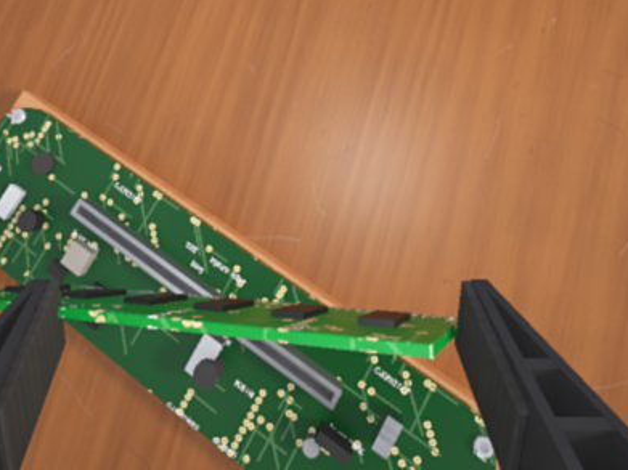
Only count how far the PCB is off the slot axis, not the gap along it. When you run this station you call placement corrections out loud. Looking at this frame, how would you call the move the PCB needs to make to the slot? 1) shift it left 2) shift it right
1

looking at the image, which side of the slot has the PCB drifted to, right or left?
right

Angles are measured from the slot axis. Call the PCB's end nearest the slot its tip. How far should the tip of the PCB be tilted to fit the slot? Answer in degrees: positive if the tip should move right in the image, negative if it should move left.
-14°

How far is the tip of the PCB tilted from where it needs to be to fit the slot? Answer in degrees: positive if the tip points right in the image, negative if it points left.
+14°

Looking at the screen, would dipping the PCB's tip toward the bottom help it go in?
No

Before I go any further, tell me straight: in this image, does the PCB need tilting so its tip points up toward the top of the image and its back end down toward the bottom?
Yes

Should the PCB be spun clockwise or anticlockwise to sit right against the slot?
clockwise

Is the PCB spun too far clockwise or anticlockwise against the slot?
anticlockwise

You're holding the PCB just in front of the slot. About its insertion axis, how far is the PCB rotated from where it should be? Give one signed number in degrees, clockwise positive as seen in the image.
-31°

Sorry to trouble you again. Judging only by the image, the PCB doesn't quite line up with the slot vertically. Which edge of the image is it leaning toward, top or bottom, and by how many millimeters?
Top, 8.6 mm

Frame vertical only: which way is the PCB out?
Toward the top

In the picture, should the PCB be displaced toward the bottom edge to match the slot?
Yes
